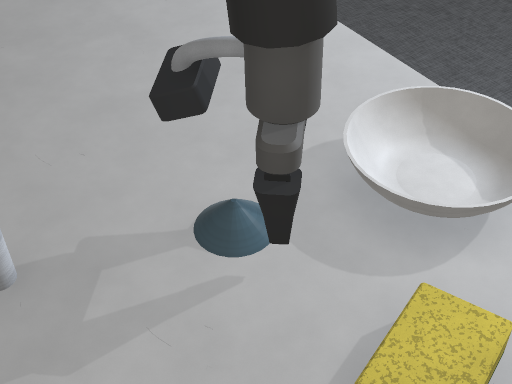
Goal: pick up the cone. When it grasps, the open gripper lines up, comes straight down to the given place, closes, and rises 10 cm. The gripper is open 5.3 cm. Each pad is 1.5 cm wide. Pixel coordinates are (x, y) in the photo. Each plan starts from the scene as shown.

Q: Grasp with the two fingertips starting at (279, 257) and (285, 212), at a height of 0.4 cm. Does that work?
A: No

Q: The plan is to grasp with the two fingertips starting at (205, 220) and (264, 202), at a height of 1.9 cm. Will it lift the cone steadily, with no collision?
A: No.
